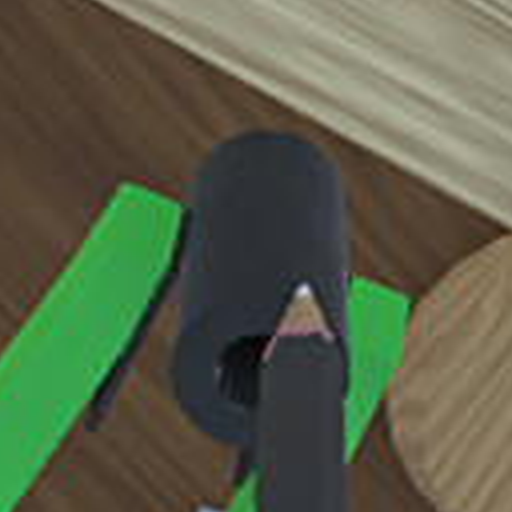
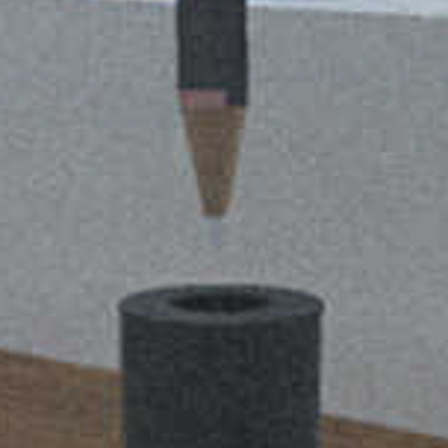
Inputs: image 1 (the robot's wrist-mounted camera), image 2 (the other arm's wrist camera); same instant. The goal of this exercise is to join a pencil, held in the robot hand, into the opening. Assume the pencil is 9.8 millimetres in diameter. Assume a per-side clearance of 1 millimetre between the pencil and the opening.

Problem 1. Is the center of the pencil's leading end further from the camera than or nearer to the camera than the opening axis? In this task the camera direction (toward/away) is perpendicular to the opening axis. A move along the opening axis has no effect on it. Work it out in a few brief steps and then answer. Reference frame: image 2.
Image 2: leading end at (216, 252), opening at (221, 301)
Image 1: leading end at (303, 288), opening at (260, 374)
Let g be the gap along the axis, d the offset away from image 2's camera, and s the offset to the right in image 2
s ≈ -0.6 mm
In image 2 it looks 6.3 mm out along the axis: 0.98 g + 0.19 d = 6.3
In image 1 it looks -10.8 mm out along the axis: 0.5 g - 0.8 d + 0.32 s = -10.8
Solving: g = 3.4 mm, d = 15.4 mm
So: Further
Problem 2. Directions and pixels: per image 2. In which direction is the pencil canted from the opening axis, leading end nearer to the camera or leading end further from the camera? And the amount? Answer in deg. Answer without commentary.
1° nearer
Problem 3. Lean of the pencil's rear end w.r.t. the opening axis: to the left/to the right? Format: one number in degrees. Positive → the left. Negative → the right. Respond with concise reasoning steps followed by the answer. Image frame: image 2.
Leading end at (216, 252)
20 mm back along its center line: (213, 86)
If it were straight, that would be at (215, 86)
The difference has a component of 2.4 px to the left
At about 8.25 px/mm, that's 2.4 / 8.25 = 0.3 mm
Its rear end leans asin(0.3 / 20) = 1° that way, so its leading end points to the right
So: 1
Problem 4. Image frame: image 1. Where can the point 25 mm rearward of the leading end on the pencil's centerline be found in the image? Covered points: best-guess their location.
(302, 388)
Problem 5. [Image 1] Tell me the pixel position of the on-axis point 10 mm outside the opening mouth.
(259, 414)
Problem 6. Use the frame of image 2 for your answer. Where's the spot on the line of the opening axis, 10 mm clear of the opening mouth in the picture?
(221, 215)
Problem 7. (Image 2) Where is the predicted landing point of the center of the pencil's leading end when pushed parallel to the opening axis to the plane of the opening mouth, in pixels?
(216, 278)
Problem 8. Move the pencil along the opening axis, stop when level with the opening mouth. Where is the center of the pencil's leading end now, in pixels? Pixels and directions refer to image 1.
(303, 276)
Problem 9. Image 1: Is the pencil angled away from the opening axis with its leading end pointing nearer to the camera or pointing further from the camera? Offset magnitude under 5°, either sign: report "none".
none
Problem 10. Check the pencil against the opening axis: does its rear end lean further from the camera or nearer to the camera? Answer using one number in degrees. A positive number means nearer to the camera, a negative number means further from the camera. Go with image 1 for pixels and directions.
1
